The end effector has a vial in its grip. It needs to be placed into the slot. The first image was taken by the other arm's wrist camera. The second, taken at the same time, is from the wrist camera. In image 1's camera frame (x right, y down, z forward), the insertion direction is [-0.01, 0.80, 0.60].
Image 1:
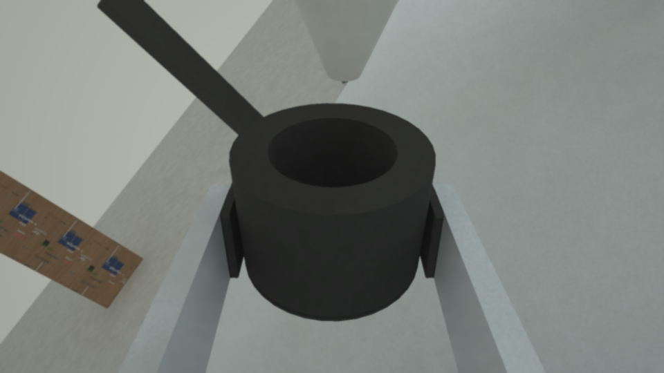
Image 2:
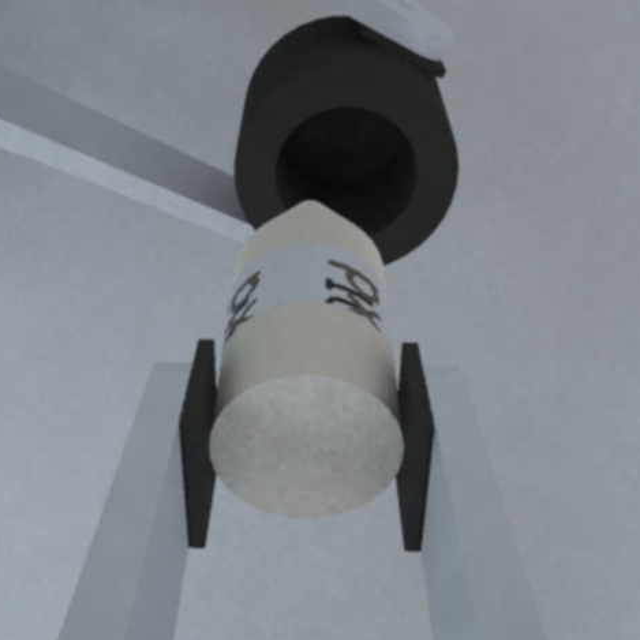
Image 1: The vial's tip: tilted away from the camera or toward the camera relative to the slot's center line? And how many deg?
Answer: 0.0°

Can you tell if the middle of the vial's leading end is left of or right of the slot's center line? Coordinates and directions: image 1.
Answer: right

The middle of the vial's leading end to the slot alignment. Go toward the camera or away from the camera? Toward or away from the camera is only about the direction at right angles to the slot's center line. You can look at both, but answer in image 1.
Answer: away

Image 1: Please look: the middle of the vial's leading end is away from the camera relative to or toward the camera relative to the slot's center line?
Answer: toward

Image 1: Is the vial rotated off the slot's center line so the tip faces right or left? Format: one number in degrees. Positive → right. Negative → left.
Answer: 0.0
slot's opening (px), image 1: [332, 148]
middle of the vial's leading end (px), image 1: [343, 74]
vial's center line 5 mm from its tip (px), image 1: [344, 42]
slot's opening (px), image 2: [346, 176]
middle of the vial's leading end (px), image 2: [310, 215]
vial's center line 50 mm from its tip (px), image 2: [306, 430]
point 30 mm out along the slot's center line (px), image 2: [351, 267]
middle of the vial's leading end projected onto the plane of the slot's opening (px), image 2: [311, 168]
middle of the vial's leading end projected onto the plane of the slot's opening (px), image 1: [341, 166]

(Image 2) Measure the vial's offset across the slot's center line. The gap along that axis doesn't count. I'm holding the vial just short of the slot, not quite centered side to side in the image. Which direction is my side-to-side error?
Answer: Leftward.
